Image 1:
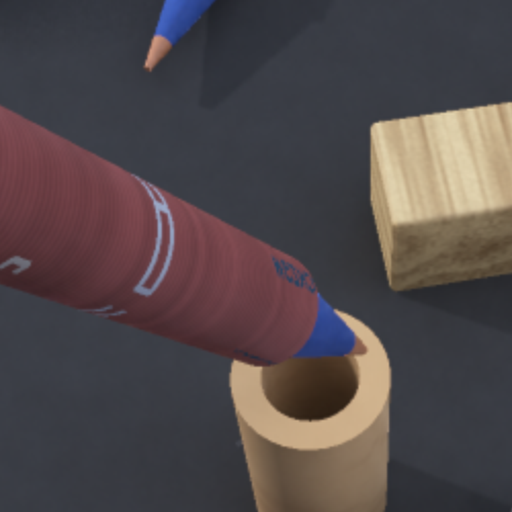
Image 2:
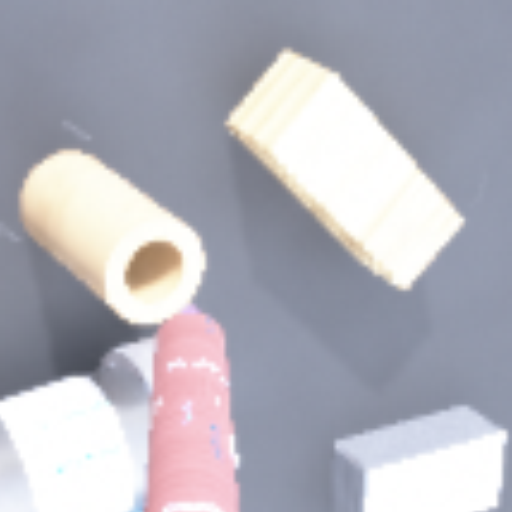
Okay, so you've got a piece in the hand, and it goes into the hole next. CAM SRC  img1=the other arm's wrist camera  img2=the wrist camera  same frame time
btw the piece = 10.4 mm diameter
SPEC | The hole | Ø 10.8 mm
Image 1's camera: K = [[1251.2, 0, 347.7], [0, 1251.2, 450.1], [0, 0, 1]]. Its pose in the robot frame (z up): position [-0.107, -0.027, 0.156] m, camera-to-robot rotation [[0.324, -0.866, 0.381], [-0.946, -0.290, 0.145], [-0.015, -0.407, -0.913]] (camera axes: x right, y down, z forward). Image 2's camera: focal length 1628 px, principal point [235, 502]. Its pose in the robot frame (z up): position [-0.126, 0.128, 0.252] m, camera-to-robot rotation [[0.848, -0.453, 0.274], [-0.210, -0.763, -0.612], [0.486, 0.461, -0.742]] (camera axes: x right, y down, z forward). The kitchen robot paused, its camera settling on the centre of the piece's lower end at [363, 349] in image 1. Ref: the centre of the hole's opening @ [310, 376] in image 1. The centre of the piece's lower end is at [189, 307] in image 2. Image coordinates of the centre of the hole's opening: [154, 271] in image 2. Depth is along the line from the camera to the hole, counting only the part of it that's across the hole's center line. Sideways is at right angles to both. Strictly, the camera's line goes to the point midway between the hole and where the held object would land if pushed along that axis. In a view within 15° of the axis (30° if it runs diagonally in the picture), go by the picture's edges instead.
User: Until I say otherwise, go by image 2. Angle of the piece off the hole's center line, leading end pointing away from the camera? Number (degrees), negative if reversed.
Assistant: 27
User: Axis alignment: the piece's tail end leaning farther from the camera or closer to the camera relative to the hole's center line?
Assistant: closer
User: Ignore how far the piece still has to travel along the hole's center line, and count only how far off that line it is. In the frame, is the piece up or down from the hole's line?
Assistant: It's down from the line in the frame.
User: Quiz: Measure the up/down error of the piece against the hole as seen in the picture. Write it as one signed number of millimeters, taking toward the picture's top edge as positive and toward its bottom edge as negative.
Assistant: -0.9 mm
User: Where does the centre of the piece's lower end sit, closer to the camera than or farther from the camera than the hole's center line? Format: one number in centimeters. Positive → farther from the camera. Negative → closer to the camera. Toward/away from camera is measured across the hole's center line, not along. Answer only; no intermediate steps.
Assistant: 0.57
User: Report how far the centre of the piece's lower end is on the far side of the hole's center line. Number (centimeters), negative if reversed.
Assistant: 0.57
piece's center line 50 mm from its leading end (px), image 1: [75, 229]
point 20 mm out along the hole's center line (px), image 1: [301, 278]
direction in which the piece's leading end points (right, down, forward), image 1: [0.41, 0.09, 0.91]
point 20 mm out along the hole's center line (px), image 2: [214, 319]
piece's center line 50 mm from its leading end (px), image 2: [190, 406]
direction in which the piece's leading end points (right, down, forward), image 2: [-0.03, -0.37, 0.93]
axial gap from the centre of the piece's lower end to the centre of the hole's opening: 0.55 cm
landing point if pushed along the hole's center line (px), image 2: [173, 294]
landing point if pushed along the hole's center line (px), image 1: [363, 374]
